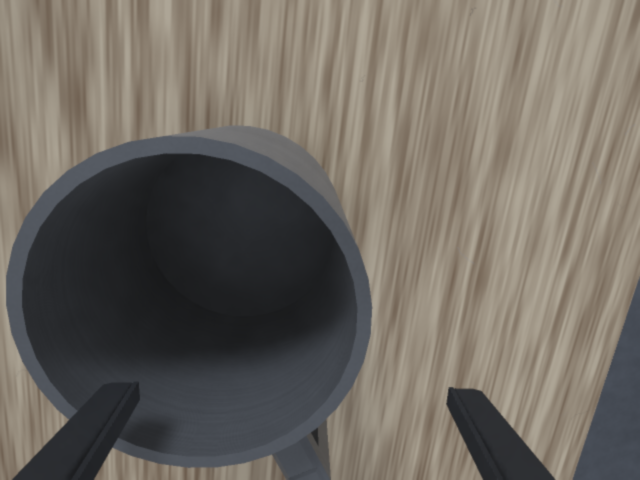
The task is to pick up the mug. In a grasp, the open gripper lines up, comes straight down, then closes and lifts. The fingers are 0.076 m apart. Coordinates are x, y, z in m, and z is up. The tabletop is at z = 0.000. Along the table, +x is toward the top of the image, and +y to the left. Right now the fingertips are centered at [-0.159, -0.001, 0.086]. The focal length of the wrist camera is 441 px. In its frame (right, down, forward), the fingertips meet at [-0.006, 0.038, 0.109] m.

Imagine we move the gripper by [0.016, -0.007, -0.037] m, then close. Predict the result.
It's held firmly, and lifts cleanly.

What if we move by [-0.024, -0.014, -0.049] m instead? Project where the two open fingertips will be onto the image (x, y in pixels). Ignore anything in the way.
[233, 367] and [438, 371]

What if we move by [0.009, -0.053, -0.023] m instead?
[348, 311] and [601, 317]

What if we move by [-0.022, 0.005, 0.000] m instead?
[128, 466] and [420, 468]

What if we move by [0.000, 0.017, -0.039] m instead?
[129, 320] and [360, 325]
